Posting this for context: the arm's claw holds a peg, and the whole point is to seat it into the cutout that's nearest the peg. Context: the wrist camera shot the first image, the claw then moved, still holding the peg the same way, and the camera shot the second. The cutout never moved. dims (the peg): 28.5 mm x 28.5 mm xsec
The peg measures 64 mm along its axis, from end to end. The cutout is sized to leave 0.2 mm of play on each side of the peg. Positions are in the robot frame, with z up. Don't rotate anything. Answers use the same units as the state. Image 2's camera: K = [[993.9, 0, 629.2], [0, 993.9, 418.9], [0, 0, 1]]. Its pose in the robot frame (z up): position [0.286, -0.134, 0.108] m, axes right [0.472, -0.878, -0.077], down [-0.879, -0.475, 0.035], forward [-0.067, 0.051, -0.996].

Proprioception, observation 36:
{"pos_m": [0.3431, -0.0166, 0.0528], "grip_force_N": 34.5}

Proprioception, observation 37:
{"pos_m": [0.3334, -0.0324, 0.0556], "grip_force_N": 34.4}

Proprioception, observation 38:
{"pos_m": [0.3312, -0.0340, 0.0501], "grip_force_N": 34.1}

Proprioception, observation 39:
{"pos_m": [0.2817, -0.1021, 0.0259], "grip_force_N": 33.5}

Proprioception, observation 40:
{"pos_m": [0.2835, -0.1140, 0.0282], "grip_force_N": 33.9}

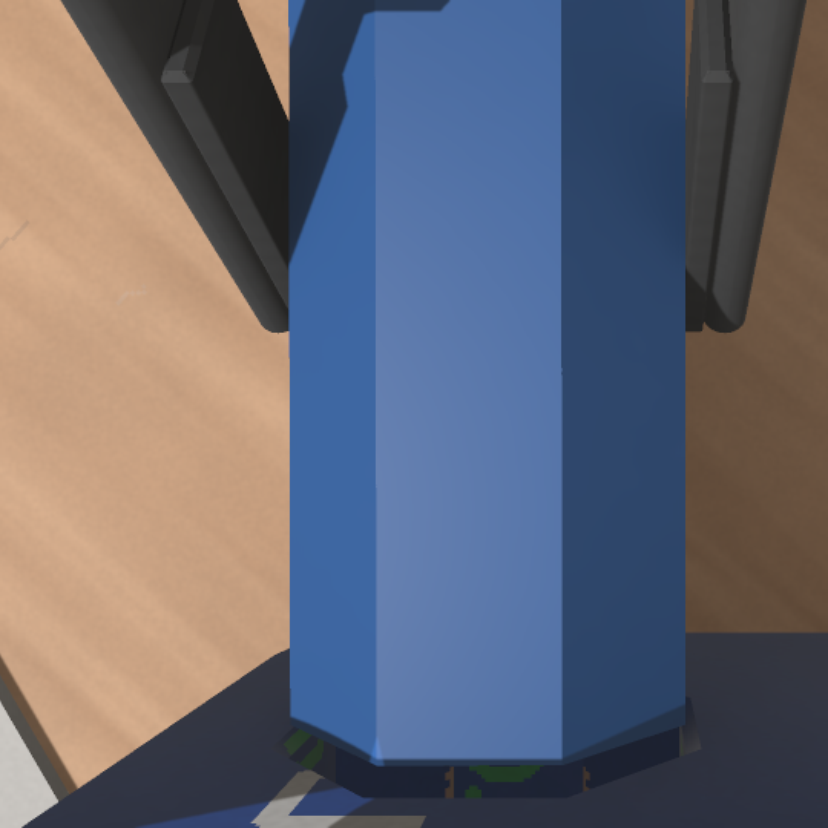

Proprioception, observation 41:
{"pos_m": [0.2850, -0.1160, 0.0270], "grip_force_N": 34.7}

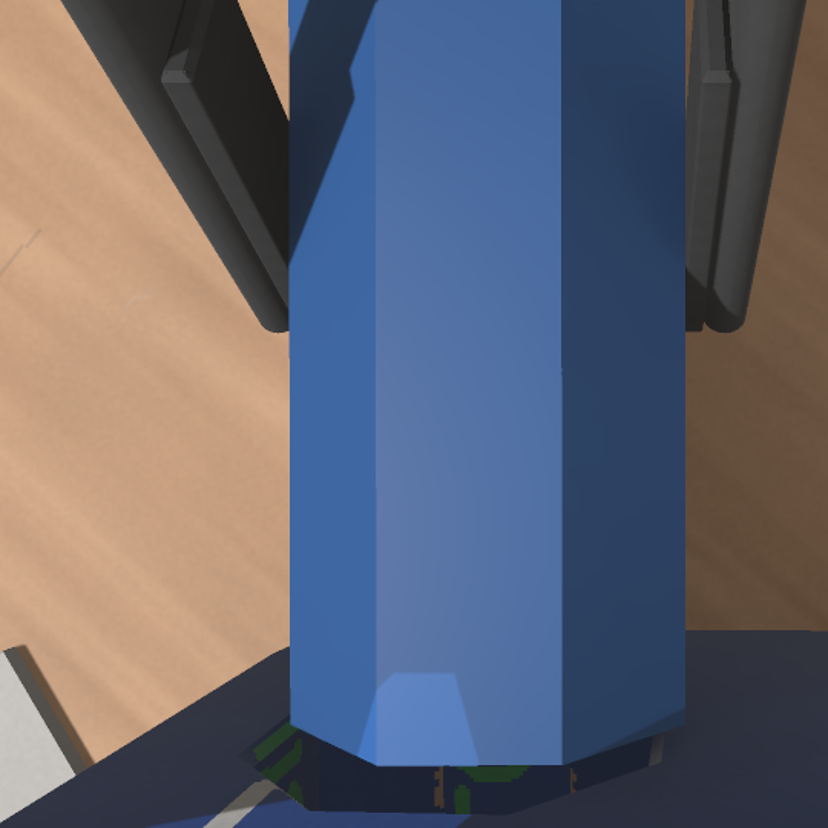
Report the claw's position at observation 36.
[0.3431, -0.0166, 0.0528]
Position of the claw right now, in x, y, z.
[0.2850, -0.1160, 0.0270]
